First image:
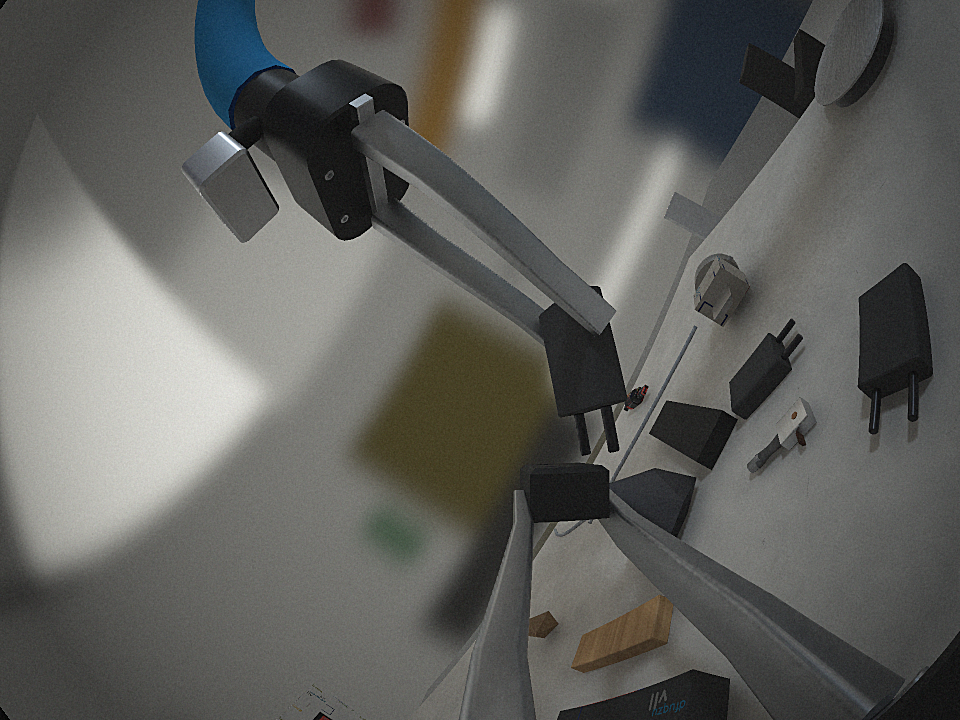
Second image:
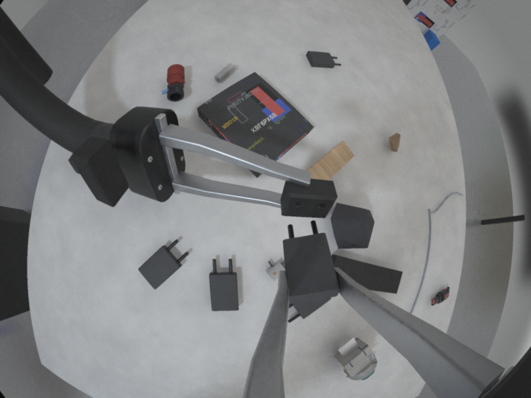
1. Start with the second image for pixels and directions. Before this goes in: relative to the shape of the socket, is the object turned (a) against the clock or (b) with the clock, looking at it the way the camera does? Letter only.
a
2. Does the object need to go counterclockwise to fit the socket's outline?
No
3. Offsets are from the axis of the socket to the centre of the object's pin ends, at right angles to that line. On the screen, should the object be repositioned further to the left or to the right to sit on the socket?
It should be repositioned further to the right.
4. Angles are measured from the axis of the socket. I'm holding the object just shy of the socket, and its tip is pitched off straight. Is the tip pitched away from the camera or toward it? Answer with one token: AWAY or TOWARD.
AWAY
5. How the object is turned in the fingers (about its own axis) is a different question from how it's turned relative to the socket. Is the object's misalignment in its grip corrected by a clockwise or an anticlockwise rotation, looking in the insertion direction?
Clockwise
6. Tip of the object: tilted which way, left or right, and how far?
3.1° to the left
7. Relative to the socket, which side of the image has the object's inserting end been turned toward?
Left
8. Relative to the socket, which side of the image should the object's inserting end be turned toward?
Right
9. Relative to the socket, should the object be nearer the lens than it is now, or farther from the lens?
Nearer
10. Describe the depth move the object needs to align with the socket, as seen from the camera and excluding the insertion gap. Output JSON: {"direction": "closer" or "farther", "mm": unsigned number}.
{"direction": "closer", "mm": 18}
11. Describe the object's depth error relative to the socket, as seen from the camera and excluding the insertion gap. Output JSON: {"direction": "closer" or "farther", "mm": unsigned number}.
{"direction": "farther", "mm": 18}
